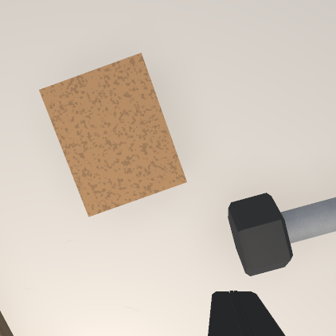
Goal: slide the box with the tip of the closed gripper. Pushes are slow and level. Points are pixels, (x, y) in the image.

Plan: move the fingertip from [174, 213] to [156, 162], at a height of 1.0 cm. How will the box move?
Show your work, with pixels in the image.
In the image, it goes mostly up.
The center of mass is at [119, 135].
The push's line passes right of the center of mass.
Pushing up, right of the center of mass, turns it counterclockwise.
Answer: It slides, and turns counterclockwise by about 5° (seen from above).
